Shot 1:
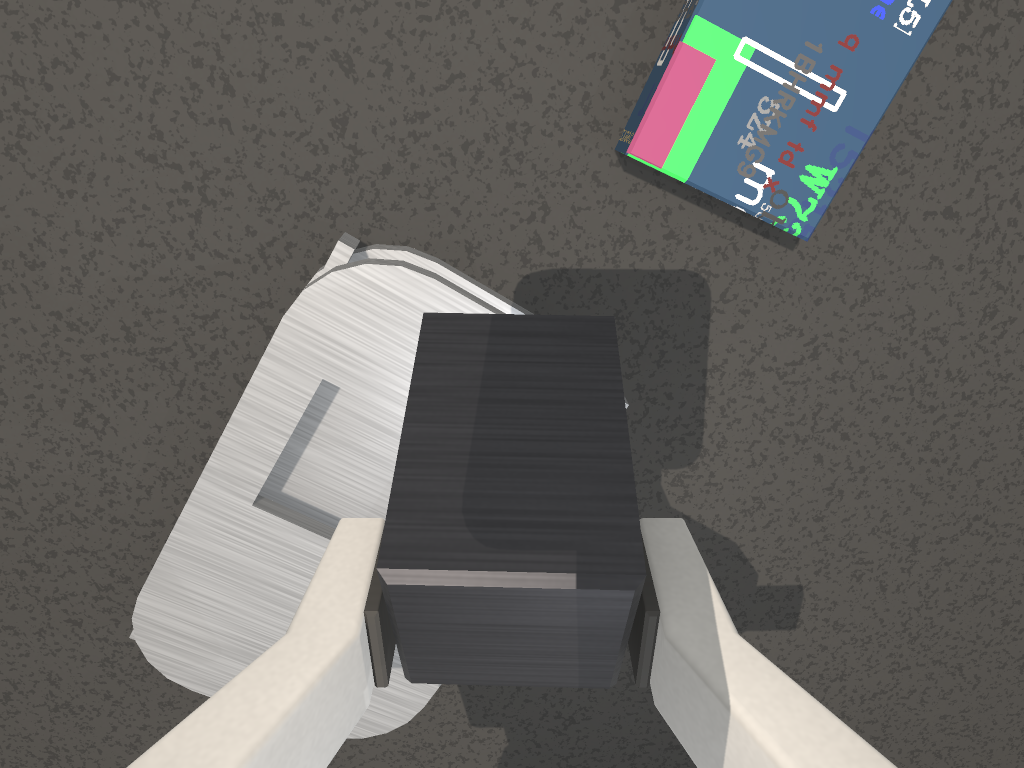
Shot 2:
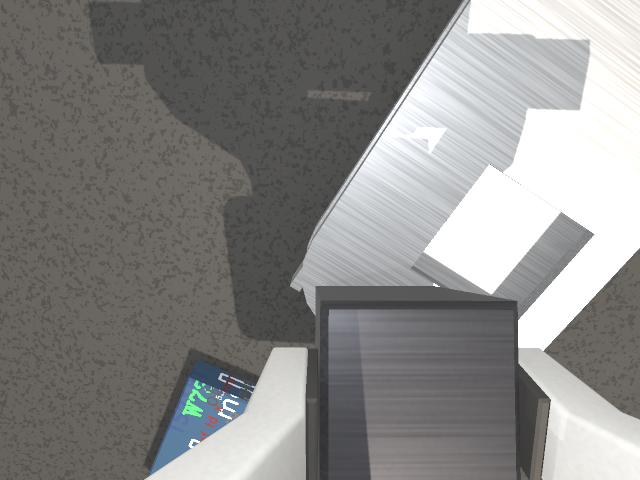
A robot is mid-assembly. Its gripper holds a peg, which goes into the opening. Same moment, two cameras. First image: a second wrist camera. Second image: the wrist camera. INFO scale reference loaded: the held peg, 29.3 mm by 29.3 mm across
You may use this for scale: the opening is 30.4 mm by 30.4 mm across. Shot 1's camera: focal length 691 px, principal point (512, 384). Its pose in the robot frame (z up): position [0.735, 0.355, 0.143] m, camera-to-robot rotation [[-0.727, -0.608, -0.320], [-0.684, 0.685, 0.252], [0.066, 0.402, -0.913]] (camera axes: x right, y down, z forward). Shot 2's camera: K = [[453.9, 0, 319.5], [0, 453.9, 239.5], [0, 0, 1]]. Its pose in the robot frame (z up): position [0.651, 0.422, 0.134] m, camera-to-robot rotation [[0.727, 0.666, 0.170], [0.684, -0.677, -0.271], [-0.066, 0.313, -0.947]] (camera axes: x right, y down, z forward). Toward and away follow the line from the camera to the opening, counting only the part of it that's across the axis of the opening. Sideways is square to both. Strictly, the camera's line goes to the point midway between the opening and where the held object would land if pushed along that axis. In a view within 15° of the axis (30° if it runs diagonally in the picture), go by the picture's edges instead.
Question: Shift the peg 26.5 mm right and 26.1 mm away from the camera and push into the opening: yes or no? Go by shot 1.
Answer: No. That move goes the wrong way. Tilt the peg's tail end 3 degrees right and 22 degrees towards the camera, pivoting on its tip. Twist it 32 degrees clockwise, as seen from its tail end. Move the peg 26.5 mm left and 26.1 mm away from the camera. Then guide it straight in.
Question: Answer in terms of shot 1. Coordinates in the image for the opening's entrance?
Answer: (360, 479)
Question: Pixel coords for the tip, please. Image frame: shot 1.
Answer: (517, 377)
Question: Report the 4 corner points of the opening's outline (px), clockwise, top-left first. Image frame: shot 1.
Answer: (322, 378), (471, 453), (394, 568), (251, 505)
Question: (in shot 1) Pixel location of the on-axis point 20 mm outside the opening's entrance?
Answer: (344, 544)
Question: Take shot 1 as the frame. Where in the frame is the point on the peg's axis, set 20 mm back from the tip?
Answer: (515, 470)
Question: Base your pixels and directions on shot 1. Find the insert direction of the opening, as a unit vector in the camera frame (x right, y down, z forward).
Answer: [-0.07, -0.40, 0.91]
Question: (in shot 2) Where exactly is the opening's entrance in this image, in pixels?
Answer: (500, 251)
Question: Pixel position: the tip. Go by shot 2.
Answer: (374, 345)
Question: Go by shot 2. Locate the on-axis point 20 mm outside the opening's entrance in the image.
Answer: (531, 286)
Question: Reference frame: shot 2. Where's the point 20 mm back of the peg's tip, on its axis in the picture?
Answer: (389, 363)
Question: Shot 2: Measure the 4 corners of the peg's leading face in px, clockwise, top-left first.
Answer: (320, 290), (428, 290), (429, 401), (319, 401)
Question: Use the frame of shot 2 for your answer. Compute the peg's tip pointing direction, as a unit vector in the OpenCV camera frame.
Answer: [-0.03, 0.05, 1.00]
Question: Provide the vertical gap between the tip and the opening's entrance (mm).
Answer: 6.2
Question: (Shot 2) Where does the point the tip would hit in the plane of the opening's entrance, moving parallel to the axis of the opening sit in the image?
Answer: (373, 332)
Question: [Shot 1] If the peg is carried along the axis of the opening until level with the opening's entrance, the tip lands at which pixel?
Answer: (515, 363)
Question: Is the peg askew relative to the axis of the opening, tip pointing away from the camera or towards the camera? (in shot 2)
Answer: away
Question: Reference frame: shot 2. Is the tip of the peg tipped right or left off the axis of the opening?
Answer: left
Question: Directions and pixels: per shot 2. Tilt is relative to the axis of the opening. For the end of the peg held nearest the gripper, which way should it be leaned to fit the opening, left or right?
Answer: left
